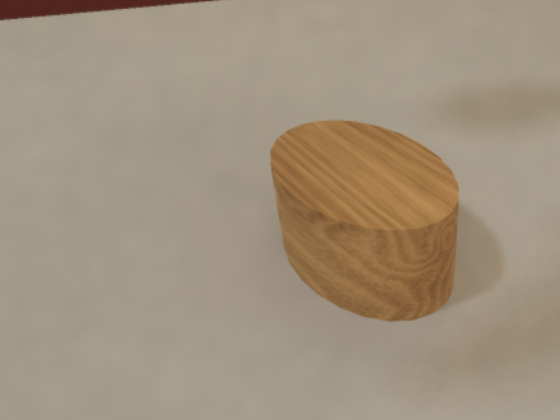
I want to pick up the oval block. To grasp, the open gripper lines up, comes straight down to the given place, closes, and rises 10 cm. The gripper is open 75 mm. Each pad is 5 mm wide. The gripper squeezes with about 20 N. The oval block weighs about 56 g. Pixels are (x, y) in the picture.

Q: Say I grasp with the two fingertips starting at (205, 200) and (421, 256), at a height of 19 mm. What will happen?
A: A finger hits the oval block on the way in.
